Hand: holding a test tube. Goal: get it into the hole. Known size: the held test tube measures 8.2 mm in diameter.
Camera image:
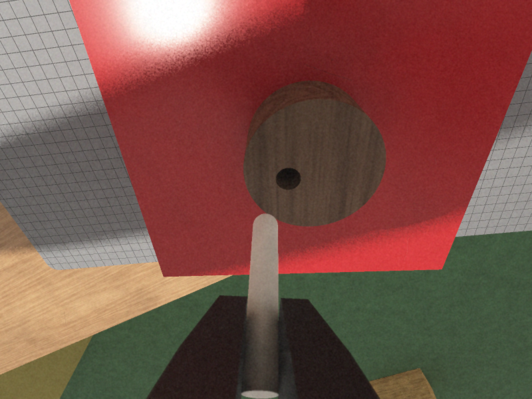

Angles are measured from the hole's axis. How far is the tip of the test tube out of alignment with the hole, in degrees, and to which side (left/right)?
1.9 degrees, right
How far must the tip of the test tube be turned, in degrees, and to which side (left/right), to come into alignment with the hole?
1.9 degrees, left
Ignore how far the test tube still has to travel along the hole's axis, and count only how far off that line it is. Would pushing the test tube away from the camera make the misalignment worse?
Yes
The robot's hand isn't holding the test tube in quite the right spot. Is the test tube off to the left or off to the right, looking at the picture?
It's off to the left.
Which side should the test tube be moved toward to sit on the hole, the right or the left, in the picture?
right
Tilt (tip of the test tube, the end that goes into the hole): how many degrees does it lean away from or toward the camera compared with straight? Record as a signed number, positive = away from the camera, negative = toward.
-13.0°
